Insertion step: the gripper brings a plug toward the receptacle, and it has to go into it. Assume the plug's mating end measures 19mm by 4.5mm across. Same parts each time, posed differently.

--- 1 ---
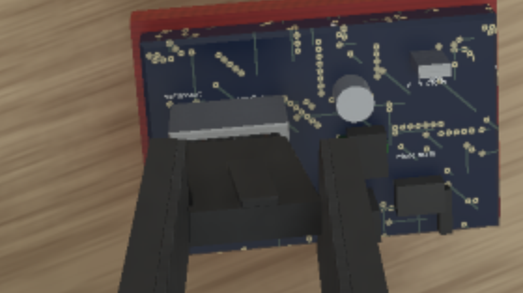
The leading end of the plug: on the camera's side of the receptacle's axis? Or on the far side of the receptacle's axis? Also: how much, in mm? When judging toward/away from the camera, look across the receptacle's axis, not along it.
Camera's side, 4.1 mm
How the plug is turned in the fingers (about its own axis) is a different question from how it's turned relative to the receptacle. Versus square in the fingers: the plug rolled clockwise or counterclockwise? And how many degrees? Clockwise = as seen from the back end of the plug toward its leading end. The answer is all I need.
Counterclockwise, 1°
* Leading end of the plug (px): (234, 151)
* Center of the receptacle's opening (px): (230, 148)
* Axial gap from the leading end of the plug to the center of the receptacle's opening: 8.6 mm

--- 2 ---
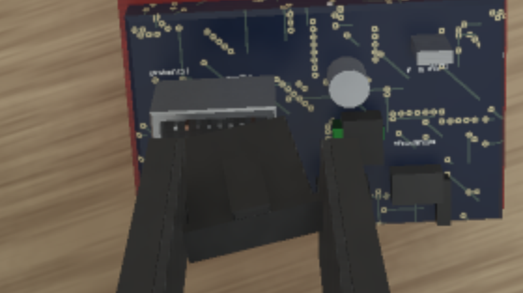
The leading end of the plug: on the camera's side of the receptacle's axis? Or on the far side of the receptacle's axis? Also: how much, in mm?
Far side, 0.1 mm
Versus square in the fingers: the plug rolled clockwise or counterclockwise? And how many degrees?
Counterclockwise, 10°
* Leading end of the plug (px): (234, 138)
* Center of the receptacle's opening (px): (214, 130)
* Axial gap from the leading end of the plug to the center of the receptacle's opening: 1.7 mm

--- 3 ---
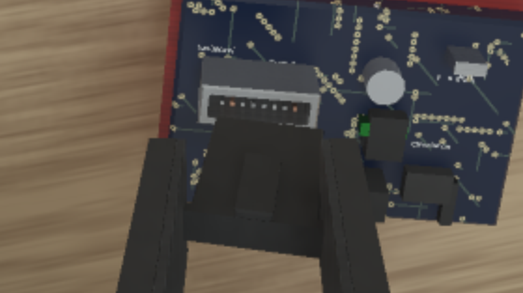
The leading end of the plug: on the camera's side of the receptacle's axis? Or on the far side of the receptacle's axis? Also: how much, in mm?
Camera's side, 1.1 mm
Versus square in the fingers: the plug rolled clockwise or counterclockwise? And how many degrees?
Clockwise, 4°
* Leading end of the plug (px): (269, 133)
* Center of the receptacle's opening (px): (259, 110)
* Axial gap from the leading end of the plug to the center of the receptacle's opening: 9.9 mm

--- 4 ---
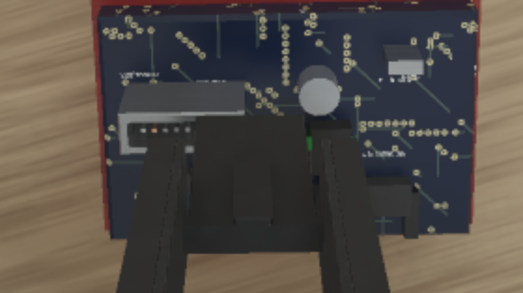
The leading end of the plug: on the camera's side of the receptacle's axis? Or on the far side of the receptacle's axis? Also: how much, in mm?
Camera's side, 3.3 mm
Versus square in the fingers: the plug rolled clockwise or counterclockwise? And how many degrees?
0°
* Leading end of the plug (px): (249, 125)
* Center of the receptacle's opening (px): (181, 134)
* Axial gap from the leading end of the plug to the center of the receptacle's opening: 0.9 mm

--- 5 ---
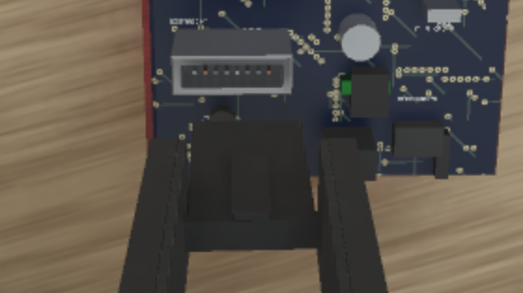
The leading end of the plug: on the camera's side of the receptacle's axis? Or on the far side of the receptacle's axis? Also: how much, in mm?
Far side, 5.2 mm
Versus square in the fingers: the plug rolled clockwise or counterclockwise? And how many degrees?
0°
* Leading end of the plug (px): (246, 131)
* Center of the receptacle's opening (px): (231, 76)
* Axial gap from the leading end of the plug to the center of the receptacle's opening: 10.4 mm

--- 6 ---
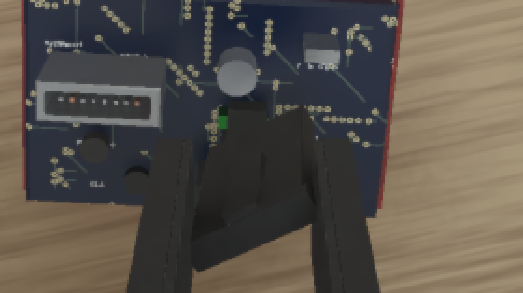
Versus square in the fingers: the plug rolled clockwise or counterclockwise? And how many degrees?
Counterclockwise, 28°
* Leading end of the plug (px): (261, 136)
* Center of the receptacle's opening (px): (97, 105)
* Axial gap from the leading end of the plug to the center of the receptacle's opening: 4.9 mm

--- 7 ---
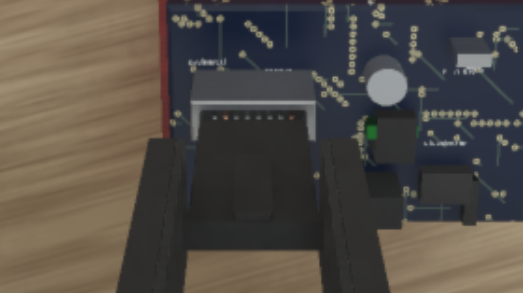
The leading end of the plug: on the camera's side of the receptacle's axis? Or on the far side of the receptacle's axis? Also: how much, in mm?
0.0 mm
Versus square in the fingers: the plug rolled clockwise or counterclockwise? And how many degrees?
0°
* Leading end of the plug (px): (253, 131)
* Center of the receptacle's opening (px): (253, 122)
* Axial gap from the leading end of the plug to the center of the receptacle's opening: 3.0 mm

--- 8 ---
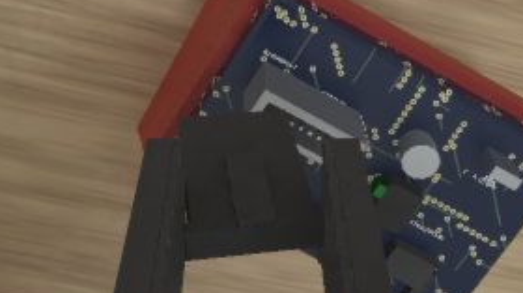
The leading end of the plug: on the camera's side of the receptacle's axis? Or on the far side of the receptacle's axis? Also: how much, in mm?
Camera's side, 7.8 mm
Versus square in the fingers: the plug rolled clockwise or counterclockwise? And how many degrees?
0°
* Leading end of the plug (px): (232, 123)
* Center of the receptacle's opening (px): (305, 135)
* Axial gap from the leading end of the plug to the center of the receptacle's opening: 8.0 mm
